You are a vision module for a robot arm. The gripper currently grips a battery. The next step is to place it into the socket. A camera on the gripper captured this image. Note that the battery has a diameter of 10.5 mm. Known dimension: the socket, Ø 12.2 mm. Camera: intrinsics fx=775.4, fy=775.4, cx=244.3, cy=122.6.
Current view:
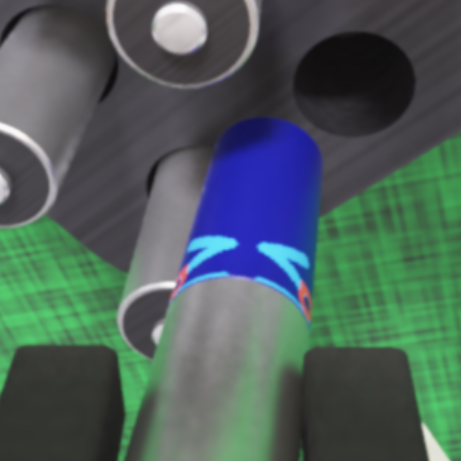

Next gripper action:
Tilt the battery's back end 4 degrees right, pivoting on its tip. Shift the battery 8 mm right and 4 mm closer to the camera. Then guide it straight in.
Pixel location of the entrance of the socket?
(353, 86)
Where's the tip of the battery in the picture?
(267, 161)
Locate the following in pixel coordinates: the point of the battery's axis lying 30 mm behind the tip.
(216, 440)
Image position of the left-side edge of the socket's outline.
(292, 87)
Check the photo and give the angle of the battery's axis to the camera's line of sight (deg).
36 degrees
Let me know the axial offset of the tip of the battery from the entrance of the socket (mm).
8 mm
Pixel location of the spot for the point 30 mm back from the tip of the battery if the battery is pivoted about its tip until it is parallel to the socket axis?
(248, 439)
